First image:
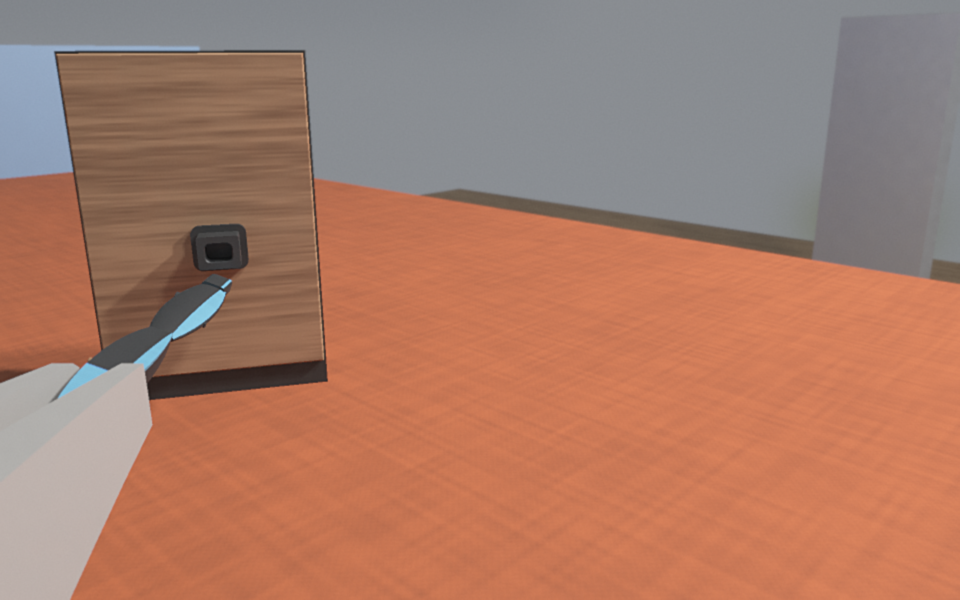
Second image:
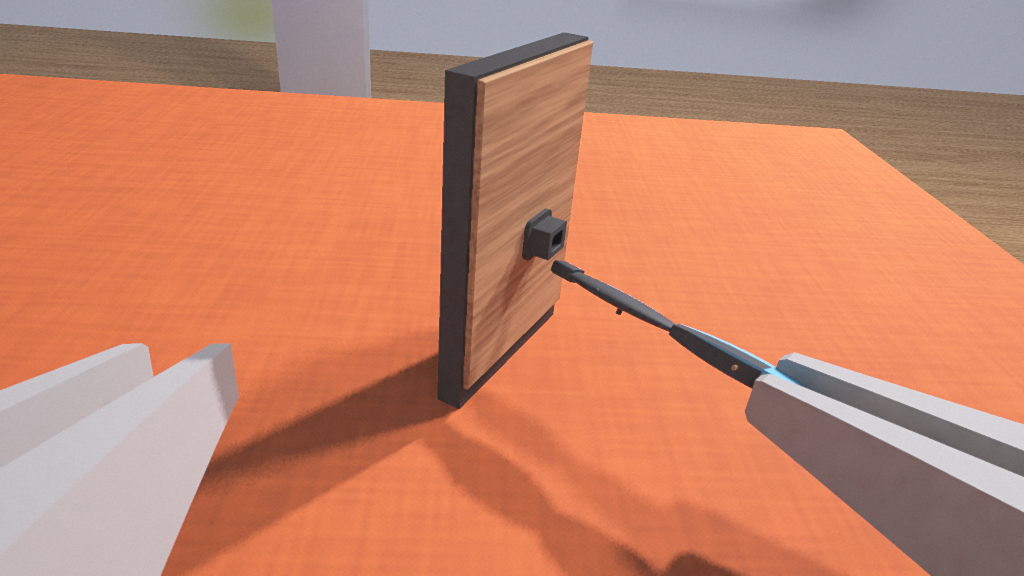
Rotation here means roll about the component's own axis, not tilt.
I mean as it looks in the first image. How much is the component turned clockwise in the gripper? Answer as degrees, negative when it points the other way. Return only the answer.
22.3

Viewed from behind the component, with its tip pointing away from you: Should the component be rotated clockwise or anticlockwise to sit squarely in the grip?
Anticlockwise

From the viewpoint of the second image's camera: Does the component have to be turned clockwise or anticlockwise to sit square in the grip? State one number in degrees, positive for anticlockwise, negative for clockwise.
22.3
